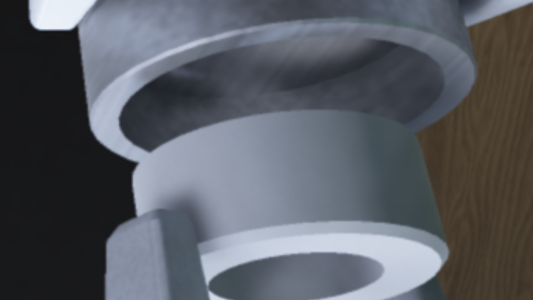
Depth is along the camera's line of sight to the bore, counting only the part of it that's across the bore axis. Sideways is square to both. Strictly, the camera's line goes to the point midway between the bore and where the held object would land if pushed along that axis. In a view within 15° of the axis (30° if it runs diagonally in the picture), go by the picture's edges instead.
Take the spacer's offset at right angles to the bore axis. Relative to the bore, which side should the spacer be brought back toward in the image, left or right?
Right
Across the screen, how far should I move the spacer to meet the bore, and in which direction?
2 mm to the right
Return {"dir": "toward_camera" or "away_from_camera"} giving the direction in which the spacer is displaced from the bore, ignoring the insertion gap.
{"dir": "away_from_camera"}
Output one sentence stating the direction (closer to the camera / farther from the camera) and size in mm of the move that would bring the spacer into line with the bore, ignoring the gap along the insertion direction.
Move it 6 mm closer to the camera.
